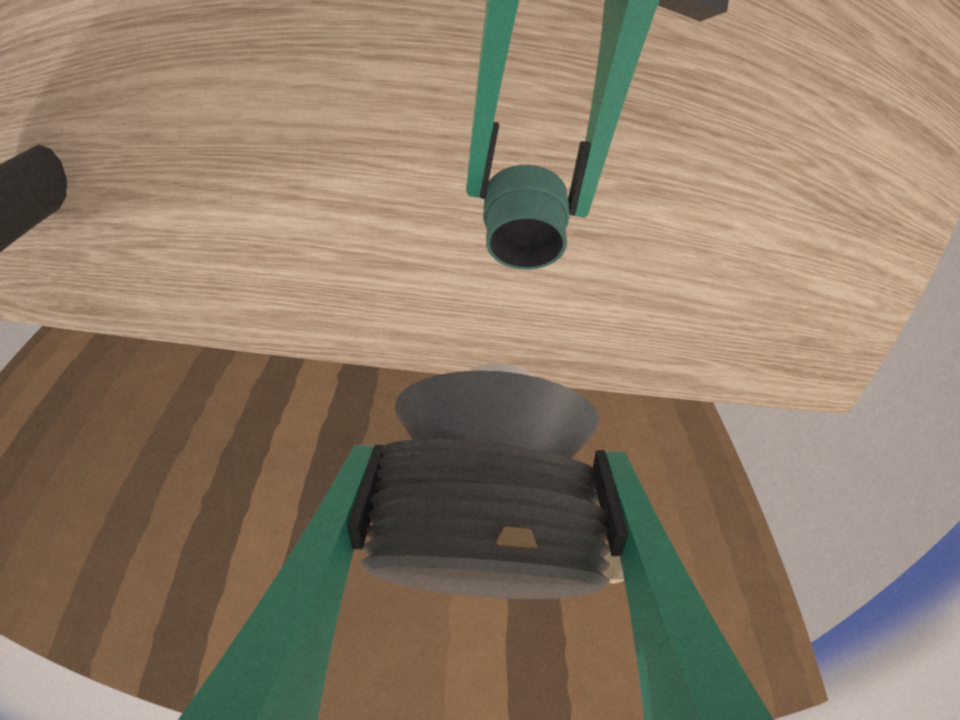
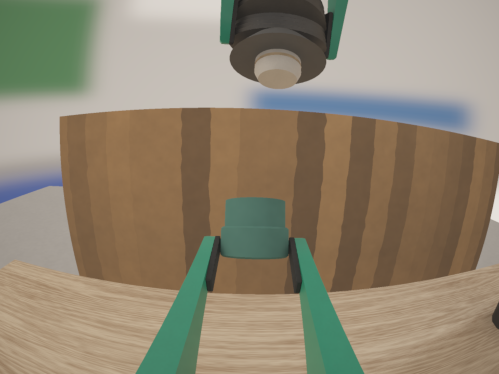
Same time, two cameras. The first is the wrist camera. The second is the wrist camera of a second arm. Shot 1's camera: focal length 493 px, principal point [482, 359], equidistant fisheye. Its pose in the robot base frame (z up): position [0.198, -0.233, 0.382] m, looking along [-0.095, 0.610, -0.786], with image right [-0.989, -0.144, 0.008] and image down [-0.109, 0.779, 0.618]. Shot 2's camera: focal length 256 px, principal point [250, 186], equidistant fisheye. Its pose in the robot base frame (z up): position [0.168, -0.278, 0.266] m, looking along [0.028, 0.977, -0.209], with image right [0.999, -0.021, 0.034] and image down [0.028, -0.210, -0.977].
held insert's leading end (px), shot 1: [499, 383]
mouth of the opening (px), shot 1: [526, 244]
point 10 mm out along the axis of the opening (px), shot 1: [526, 267]
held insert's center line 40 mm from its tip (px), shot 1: [486, 549]
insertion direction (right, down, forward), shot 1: [0.05, -0.88, 0.48]
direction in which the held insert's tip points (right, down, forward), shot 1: [0.08, -0.84, 0.54]
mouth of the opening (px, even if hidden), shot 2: [255, 201]
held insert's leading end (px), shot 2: [277, 79]
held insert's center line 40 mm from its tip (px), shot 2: [278, 20]
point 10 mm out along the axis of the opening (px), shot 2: [255, 179]
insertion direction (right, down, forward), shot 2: [-0.02, 0.98, -0.20]
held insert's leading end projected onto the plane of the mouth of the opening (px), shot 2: [279, 198]
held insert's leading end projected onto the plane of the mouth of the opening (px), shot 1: [505, 216]
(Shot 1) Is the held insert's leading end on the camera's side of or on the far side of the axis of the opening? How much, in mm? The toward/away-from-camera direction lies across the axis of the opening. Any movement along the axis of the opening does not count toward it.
camera's side, 12.5 mm
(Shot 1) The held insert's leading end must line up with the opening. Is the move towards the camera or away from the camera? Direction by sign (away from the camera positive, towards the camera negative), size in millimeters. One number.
+12.5
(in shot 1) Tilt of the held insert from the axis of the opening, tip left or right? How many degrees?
right, 1 degree
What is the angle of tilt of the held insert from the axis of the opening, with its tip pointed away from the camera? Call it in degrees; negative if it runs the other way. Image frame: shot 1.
+4
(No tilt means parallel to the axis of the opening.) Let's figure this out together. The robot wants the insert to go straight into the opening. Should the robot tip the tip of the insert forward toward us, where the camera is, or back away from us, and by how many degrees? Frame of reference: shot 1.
Forward toward us, 4 degrees.
